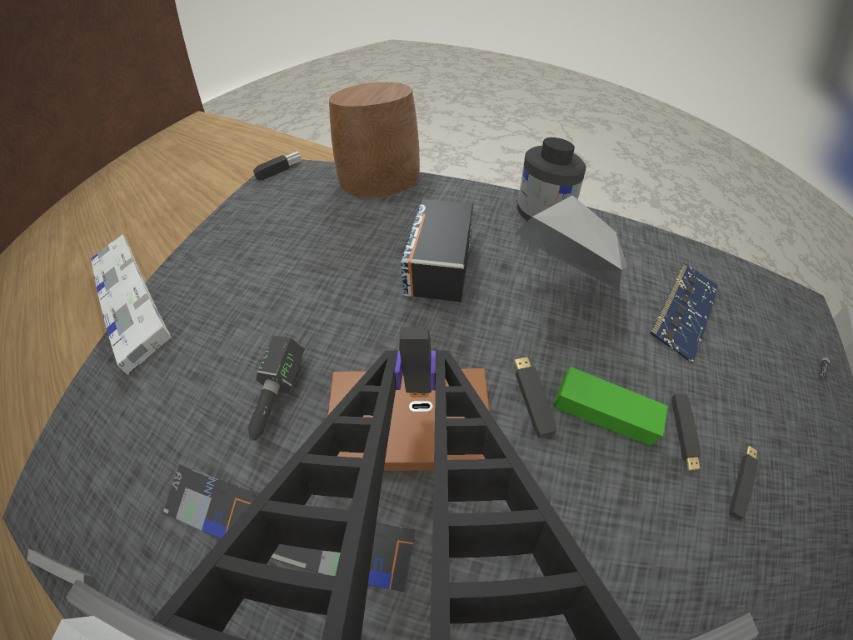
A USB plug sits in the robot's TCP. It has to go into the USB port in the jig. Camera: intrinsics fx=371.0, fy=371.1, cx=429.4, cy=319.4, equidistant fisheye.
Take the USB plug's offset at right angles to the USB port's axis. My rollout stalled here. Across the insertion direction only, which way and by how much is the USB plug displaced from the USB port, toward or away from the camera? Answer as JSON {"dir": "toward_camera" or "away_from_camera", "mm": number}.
{"dir": "toward_camera", "mm": 2}

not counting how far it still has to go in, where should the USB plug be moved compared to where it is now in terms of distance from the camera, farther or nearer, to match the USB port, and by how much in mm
farther, 2 mm
